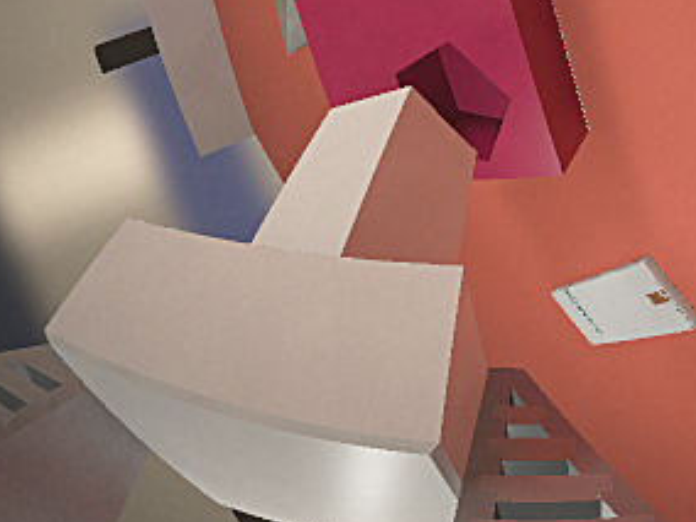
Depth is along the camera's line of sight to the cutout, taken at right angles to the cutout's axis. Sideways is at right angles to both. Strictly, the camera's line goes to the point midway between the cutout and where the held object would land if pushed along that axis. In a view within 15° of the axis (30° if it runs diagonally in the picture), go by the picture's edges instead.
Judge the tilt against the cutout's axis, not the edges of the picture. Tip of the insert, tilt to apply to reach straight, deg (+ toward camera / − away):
10°
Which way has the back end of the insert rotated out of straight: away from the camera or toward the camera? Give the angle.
Toward the camera, 10°
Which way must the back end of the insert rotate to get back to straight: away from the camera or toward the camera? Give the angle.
Away from the camera, 10°
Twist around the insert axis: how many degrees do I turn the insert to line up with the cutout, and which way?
16°, counterclockwise
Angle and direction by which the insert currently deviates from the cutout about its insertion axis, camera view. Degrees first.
16° clockwise
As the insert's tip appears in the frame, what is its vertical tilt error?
Tip tilted up
